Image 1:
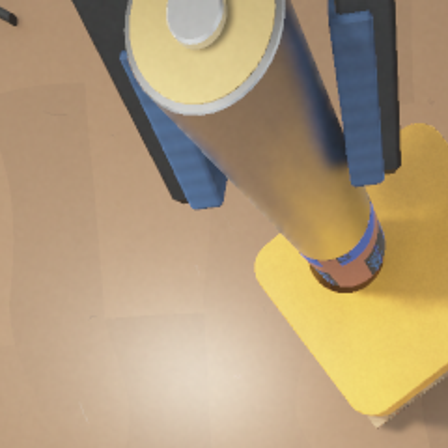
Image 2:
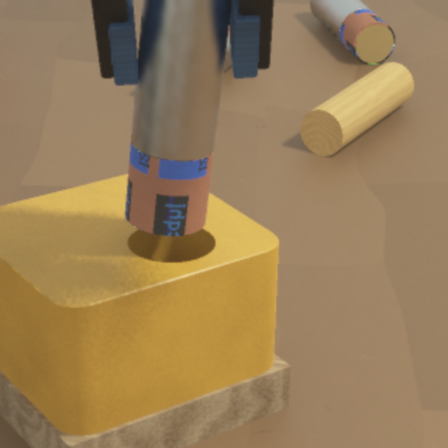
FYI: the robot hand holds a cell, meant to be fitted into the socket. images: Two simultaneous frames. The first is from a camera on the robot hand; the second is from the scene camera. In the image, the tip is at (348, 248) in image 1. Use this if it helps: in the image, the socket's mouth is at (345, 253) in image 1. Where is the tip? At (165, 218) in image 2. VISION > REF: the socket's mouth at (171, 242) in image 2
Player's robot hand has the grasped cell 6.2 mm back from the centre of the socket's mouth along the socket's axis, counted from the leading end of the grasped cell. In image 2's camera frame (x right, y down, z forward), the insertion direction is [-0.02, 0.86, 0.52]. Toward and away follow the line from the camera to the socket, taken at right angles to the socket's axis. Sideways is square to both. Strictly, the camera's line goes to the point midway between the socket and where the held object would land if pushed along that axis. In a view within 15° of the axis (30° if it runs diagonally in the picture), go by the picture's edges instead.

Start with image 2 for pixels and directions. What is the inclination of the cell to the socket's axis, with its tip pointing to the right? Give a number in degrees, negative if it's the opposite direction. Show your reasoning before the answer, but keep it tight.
Tip at (165, 218)
50 mm back along its center line: (184, 30)
If it were straight, that would be at (163, 29)
The difference has a component of 20.6 px to the right
At about 4.2 px/mm, that's 20.6 / 4.2 = 4.9 mm
Its top leans asin(4.9 / 50) = 6° that way, so its tip points to the left
So: -6
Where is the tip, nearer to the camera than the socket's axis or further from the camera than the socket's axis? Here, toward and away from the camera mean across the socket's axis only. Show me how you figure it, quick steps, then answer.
Image 2: tip at (165, 218), socket at (171, 242)
Image 1: tip at (348, 248), socket at (345, 253)
Let g be the gap along the axis, d the offset away from image 2's camera, and s the offset to the right in image 2
s ≈ -1.6 mm
In image 2 it looks 6.1 mm out along the axis: 0.89 g + 0.45 d = 6.1
In image 1 it looks 0.8 mm out along the axis: 0.38 g - 0.88 d + 0.28 s = 0.8
Solving: g = 6.2 mm, d = 1.3 mm
So: further
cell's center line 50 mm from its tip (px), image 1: (272, 130)
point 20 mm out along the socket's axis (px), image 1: (332, 221)
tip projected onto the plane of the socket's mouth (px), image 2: (165, 240)
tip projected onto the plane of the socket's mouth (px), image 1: (351, 256)
